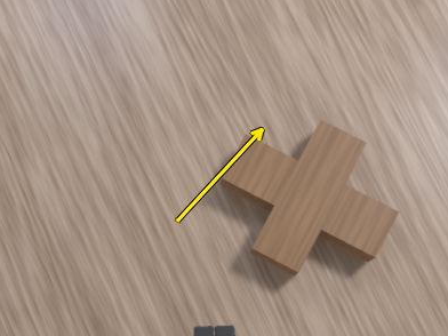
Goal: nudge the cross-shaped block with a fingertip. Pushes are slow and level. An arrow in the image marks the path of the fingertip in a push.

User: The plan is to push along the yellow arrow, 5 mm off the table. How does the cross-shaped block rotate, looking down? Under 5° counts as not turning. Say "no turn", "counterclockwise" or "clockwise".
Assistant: clockwise
